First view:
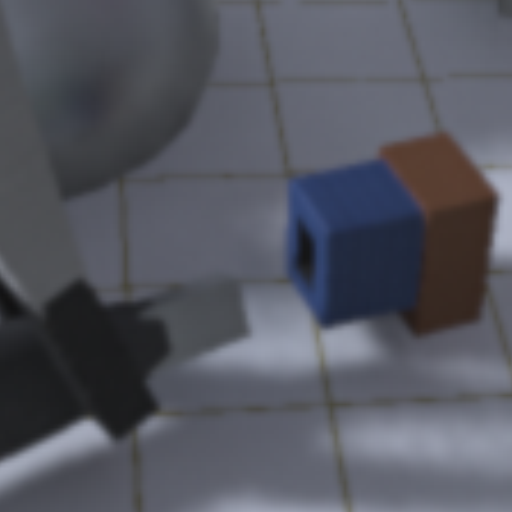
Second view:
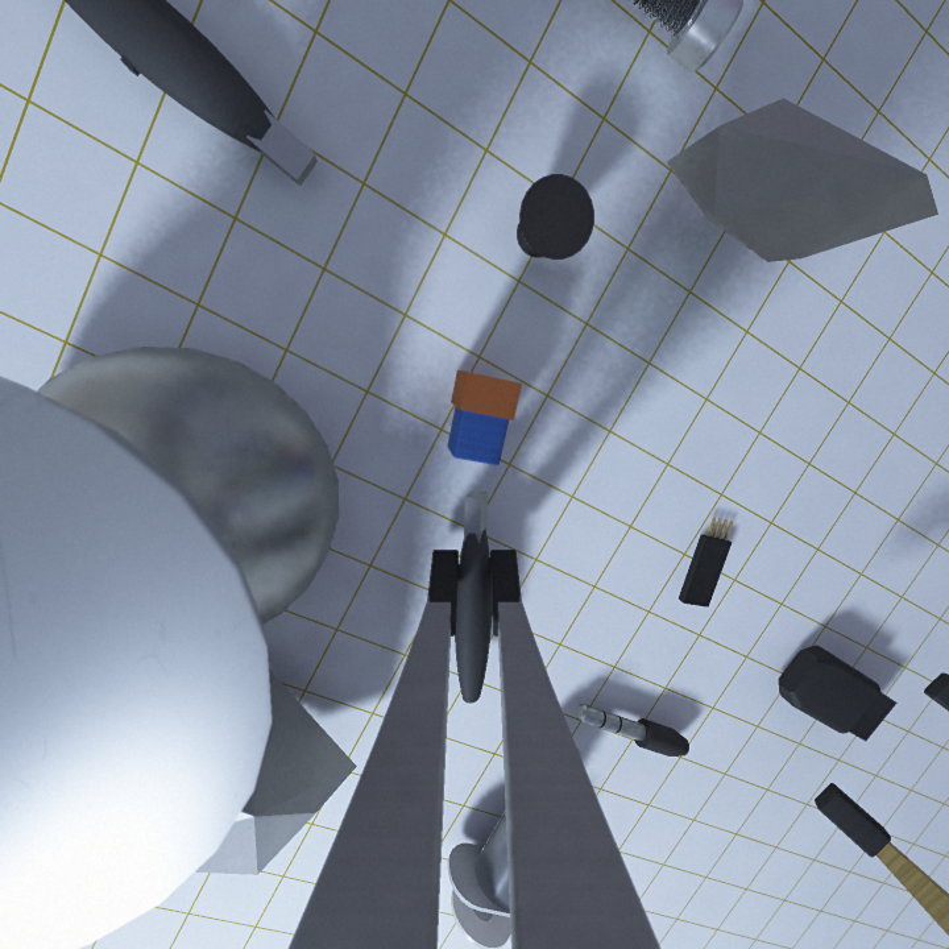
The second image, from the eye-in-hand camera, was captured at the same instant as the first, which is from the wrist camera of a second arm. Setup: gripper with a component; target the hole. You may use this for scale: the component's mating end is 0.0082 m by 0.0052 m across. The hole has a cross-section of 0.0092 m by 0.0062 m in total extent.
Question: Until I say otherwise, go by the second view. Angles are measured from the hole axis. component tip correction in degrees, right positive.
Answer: 10
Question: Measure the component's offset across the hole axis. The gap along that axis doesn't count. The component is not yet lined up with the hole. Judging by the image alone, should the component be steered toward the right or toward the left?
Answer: Toward the left
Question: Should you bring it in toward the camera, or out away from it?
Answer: In toward the camera
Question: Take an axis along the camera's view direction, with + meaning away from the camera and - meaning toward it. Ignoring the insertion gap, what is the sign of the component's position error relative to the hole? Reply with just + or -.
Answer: +
